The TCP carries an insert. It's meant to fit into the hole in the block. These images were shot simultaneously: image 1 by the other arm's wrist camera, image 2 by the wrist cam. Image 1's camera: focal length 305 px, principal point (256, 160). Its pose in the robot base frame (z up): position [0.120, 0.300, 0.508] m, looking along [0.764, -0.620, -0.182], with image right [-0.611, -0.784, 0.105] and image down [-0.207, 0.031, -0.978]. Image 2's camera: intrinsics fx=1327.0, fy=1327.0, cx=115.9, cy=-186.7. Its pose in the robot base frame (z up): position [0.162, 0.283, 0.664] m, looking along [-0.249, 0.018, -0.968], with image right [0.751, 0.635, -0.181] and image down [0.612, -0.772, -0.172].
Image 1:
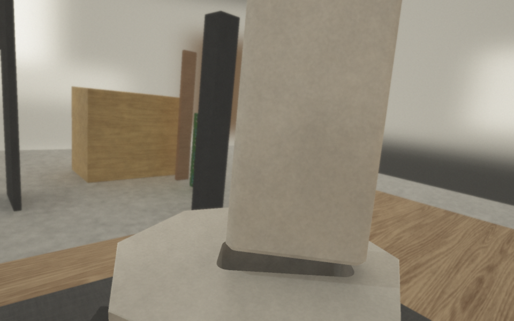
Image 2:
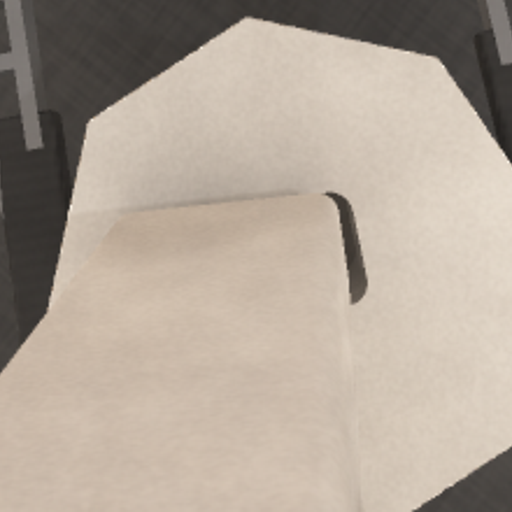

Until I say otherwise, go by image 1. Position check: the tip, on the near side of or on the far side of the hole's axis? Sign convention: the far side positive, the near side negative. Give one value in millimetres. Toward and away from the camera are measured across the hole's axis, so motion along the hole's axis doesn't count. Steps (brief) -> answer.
Tip at (293, 247), hole at (283, 256)
Gap along the axis ≈ 3.5 mm
Pushed straight in, it lands at (292, 261)
Its miss has a component of 3.5 px to the near side
Scale that way ≈ 2.03 px/mm
Offset = 3.5 / 2.03 = 1.7 mm
Answer: -1.7
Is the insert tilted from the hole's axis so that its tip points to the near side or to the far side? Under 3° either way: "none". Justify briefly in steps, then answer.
If it were straight, the insert would be seen about 64° from end-on
It's seen about 69° from end-on
Its back end leans 69 - 64 = 5° to the far side, so its tip points to the near side
Answer: Near side
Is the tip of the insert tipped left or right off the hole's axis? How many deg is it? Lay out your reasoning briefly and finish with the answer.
Tip at (293, 247)
50 mm back along its center line: (317, 28)
If it were straight, that would be at (310, 22)
The difference has a component of 8.1 px right
At about 4.76 px/mm, that's 8.1 / 4.76 = 1.7 mm
Its back end leans asin(1.7 / 50) = 2° that way, so its tip points left
Answer: Left, 2°
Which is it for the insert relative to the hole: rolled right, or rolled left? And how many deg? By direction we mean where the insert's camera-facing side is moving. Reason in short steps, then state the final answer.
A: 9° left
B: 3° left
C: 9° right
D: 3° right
Across its tip, its midline runs from (233, 240) to (354, 255)
Matched to the hole, that would run from (233, 241) to (353, 253)
So it's rolled about 3° left
Answer: B
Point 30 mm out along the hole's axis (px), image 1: (292, 134)
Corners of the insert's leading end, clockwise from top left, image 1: (237, 232), (348, 245), (361, 266), (229, 249)
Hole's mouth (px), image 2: (247, 263)
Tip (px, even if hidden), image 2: (229, 255)
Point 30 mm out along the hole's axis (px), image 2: (238, 301)
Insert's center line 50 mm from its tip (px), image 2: (193, 370)
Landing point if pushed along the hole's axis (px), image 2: (231, 251)
